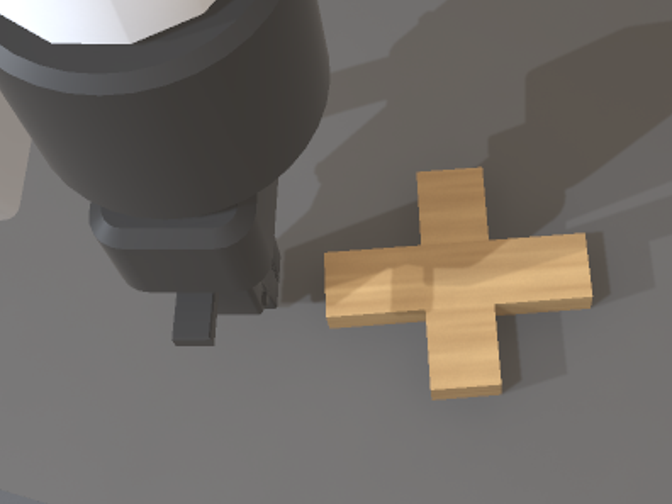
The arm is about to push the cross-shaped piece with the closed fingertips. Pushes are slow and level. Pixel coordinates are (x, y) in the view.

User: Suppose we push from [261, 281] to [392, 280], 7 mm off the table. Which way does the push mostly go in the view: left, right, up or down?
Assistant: right

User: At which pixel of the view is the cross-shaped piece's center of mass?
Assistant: [457, 280]

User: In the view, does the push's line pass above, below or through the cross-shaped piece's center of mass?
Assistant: Through it

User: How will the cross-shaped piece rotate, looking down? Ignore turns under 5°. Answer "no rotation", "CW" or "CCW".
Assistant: no rotation
